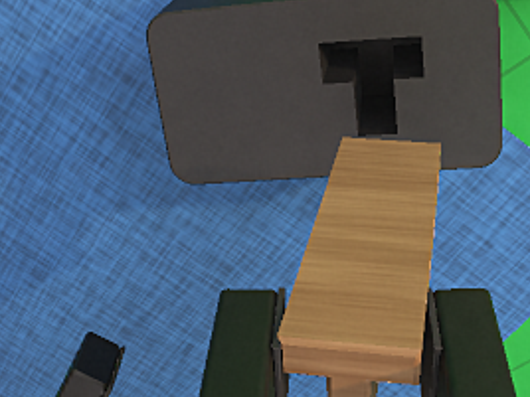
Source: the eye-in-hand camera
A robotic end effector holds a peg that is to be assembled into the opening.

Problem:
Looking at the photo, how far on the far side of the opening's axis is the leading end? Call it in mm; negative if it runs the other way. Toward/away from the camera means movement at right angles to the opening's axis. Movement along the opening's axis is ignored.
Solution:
16.2
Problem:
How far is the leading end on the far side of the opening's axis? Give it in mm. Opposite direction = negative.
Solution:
16.2
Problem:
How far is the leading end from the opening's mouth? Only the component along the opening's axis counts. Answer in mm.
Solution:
23.4 mm
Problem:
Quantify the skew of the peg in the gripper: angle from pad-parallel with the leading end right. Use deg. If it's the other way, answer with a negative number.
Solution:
8
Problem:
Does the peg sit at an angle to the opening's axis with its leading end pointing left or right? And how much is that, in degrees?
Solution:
Right, 5°
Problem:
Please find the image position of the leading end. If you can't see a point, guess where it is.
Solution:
(390, 181)
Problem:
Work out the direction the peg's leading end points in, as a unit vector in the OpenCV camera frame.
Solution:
[0.15, -0.48, 0.87]
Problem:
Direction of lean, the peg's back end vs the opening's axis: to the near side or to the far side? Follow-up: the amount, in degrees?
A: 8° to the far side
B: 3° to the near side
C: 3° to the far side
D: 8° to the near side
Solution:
C
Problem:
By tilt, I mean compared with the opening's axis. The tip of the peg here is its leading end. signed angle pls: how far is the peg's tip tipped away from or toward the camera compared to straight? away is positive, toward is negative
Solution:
-3°
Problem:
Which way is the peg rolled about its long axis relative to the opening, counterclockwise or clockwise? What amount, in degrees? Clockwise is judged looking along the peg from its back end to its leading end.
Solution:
Clockwise, 6°
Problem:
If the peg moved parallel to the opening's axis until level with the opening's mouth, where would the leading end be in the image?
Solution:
(391, 144)
